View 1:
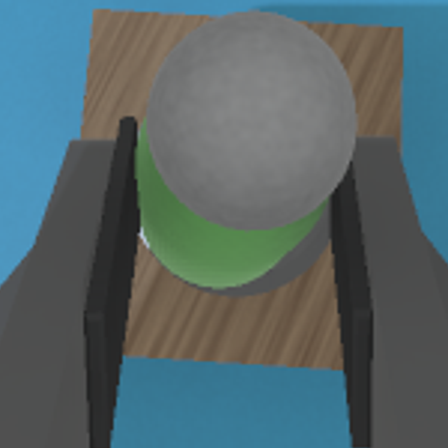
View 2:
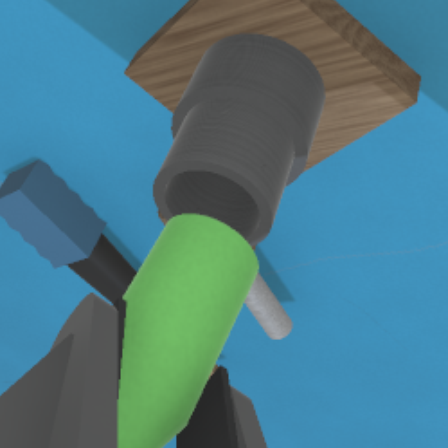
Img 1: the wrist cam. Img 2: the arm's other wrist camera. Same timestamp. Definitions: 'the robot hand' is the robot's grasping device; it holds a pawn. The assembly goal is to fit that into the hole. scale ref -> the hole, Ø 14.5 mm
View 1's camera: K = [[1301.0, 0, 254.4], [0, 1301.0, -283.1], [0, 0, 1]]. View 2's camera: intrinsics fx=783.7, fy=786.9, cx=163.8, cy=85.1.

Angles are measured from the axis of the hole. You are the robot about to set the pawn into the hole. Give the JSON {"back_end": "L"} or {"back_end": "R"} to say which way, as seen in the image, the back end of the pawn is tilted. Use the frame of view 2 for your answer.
{"back_end": "L"}

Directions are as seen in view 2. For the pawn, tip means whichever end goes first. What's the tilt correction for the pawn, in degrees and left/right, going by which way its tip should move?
6° left

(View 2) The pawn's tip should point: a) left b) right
a

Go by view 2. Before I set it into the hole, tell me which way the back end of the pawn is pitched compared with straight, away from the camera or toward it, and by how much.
Away from the camera by 4°

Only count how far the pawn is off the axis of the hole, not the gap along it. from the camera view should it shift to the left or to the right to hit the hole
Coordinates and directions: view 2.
to the left

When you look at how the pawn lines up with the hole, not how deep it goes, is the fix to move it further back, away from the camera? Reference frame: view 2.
Yes
